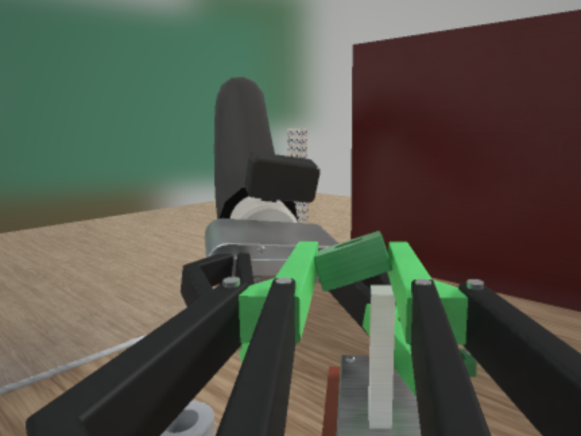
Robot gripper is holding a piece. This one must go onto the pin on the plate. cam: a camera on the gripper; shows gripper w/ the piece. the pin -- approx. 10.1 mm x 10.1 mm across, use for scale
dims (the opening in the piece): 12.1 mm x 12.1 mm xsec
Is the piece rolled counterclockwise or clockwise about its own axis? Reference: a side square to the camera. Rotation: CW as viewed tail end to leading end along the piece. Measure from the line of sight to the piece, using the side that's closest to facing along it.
clockwise

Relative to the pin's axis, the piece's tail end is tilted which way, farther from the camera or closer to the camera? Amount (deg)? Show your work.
Leading end at (358, 274)
10 mm back along its center line: (351, 251)
If it were straight, that would be at (358, 251)
The difference has a component of 1.2 px farther from the camera
At about 0.73 px/mm, that's 1.2 / 0.73 = 1.6 mm
Its tail end leans asin(1.6 / 10) = 9° that way, so its leading end points closer to the camera
Final answer: farther, 9°

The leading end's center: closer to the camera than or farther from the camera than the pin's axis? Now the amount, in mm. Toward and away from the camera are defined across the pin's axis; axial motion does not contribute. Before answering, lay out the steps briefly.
Leading end at (358, 274), pin at (382, 289)
Gap along the axis ≈ 9.7 mm
Pushed straight on, it lands at (358, 297)
Its miss has a component of 7.9 px closer to the camera
Scale that way ≈ 0.95 px/mm
Offset = 7.9 / 0.95 = 8.3 mm
Final answer: closer, 8.3 mm

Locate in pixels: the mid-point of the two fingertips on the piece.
(353, 257)

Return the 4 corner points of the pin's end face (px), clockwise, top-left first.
(370, 285), (392, 285), (395, 294), (371, 294)

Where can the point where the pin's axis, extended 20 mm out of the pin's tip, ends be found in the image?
(383, 245)

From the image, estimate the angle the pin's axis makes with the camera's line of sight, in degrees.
67°
